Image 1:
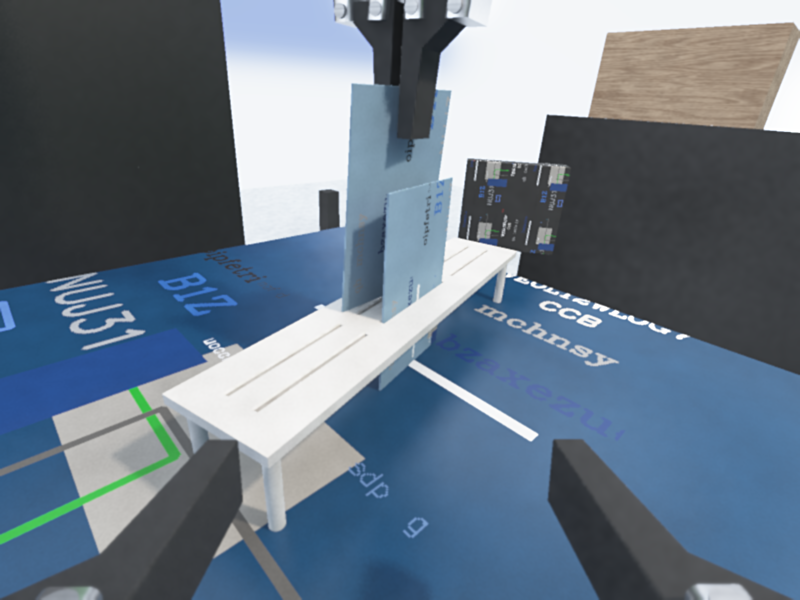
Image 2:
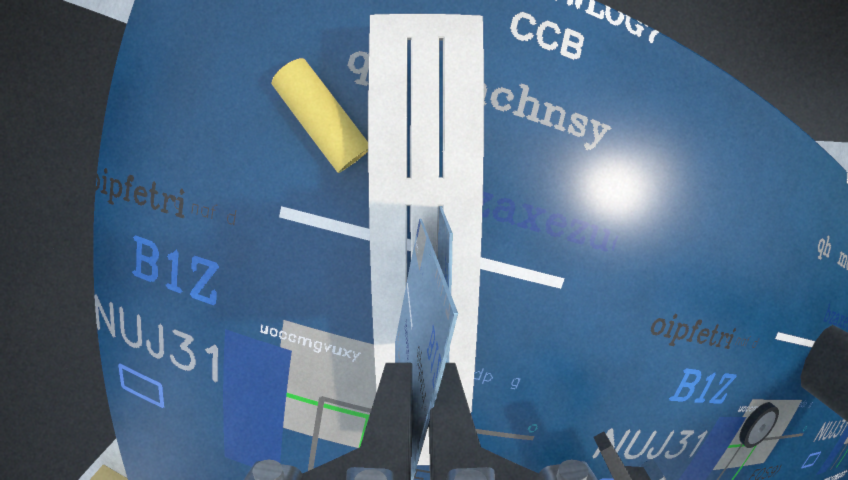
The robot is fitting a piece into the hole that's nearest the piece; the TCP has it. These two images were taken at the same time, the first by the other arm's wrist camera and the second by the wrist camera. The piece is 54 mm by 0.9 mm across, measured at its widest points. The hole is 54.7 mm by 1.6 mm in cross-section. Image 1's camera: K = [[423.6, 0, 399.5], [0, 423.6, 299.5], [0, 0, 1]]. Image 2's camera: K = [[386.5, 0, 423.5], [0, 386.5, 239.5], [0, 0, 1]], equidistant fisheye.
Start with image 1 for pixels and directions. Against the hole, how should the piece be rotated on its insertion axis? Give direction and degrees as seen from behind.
Anticlockwise 11°
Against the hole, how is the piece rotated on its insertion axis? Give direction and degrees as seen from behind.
Clockwise 11°
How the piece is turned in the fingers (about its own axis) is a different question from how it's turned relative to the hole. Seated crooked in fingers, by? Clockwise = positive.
+11°
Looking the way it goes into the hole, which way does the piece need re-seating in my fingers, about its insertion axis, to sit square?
Counterclockwise
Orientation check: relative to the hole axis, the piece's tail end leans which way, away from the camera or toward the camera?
Toward
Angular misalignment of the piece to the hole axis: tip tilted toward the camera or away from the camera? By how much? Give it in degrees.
Away, 3°
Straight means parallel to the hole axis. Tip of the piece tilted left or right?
Left
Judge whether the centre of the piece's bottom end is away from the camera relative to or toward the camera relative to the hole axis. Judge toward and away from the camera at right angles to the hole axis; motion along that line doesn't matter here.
Toward
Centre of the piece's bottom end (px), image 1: (386, 294)
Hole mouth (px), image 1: (392, 292)
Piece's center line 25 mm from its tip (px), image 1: (391, 243)
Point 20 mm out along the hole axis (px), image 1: (394, 252)
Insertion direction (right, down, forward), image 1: [-0.06, 0.90, 0.43]
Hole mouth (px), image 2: (408, 274)
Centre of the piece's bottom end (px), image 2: (407, 284)
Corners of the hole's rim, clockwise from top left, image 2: (406, 207), (410, 207), (411, 335), (407, 335)
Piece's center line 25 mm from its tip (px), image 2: (410, 310)
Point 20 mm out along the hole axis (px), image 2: (407, 292)
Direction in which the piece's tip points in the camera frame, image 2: [-0.08, -0.24, 0.97]
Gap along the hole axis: 0.5 mm
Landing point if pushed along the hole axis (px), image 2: (407, 284)
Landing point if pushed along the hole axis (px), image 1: (386, 295)
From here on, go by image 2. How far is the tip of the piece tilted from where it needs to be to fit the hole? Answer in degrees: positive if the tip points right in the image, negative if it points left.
-4°
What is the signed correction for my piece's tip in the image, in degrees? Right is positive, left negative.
4°
